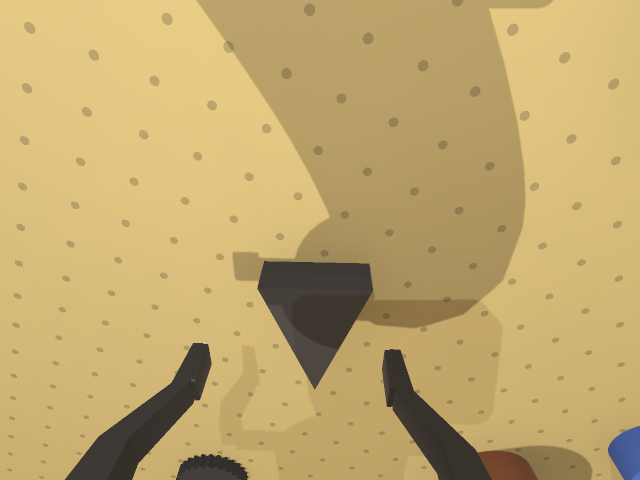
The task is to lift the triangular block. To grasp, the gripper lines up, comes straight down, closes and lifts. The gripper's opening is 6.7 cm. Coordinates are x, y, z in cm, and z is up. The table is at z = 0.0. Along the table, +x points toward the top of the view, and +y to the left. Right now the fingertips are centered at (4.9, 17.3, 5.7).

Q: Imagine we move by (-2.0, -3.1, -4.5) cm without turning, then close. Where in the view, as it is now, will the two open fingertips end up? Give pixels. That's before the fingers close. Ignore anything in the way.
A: (300, 316) and (432, 320)

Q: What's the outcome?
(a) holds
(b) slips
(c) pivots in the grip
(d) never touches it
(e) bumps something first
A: e

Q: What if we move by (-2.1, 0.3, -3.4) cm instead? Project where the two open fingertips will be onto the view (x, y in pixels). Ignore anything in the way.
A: (228, 330) and (365, 334)

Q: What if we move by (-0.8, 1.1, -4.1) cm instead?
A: (212, 301) and (350, 306)

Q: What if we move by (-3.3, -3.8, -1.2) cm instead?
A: (310, 387) and (458, 392)
